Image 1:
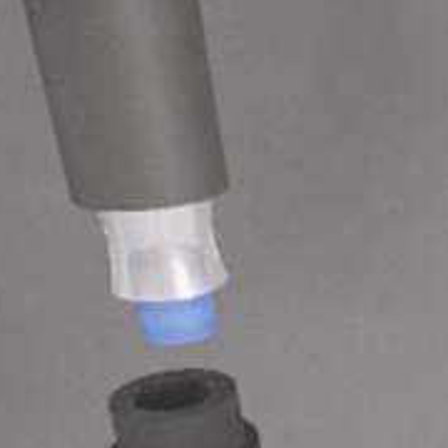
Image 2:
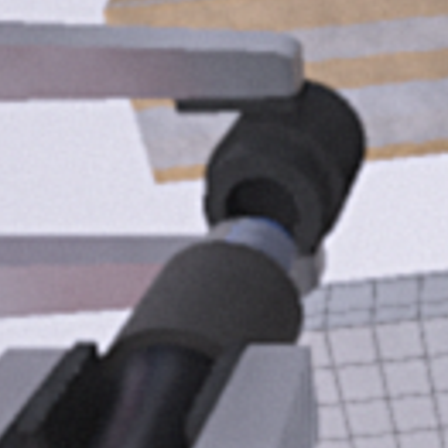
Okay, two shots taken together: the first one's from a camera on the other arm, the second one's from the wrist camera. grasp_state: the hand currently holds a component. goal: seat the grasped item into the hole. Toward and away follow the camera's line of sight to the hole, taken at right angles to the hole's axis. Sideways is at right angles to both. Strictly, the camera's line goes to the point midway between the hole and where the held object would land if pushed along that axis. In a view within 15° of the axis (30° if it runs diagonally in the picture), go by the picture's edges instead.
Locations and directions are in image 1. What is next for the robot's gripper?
Shift the component 2.0 mm left and 0.6 mm towards the camera. Then push it straight in.
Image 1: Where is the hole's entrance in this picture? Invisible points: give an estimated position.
(173, 393)
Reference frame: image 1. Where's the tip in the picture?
(180, 330)
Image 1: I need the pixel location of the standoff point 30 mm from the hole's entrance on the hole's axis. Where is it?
(113, 109)
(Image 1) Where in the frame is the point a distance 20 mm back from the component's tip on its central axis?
(141, 140)
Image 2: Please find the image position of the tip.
(261, 249)
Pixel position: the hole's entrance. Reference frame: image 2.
(262, 211)
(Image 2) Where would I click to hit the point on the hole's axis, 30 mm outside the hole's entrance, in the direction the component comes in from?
(192, 332)
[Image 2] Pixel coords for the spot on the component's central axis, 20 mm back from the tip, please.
(216, 332)
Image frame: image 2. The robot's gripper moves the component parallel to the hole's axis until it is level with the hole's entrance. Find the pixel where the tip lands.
(274, 225)
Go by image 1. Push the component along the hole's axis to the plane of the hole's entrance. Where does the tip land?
(191, 388)
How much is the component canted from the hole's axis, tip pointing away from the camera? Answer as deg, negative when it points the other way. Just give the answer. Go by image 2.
0
